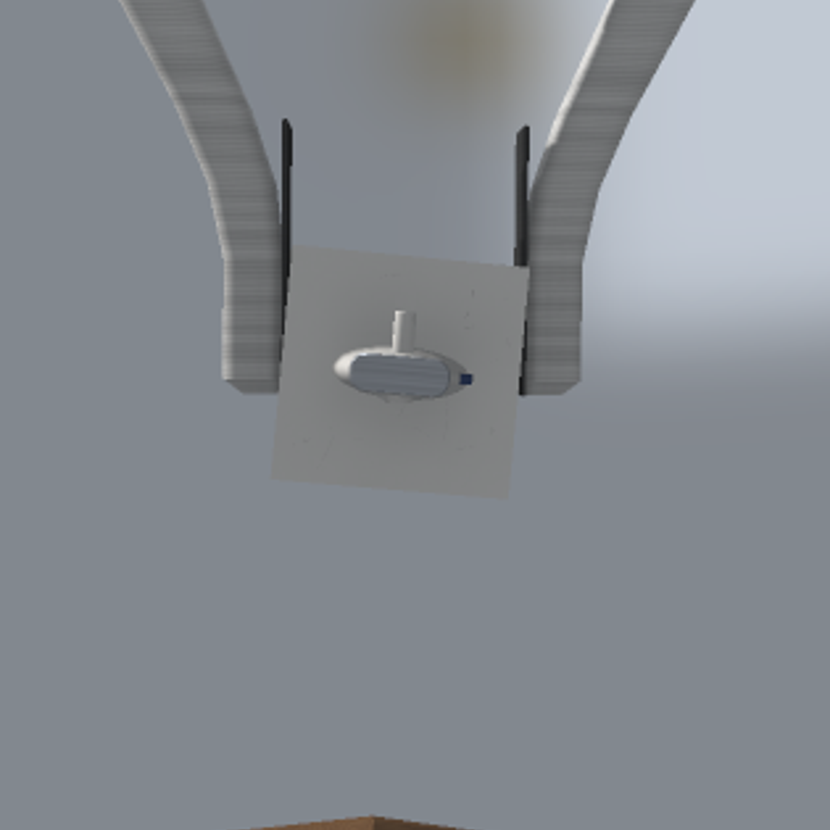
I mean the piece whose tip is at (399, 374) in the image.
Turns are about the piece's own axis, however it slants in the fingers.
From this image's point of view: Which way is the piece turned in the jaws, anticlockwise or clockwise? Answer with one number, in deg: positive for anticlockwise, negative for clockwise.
-4.8
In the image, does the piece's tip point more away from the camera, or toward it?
toward
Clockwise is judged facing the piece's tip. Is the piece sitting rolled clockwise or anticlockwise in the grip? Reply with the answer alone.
clockwise
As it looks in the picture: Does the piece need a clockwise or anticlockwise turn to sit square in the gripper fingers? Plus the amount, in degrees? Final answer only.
4.8 degrees anticlockwise
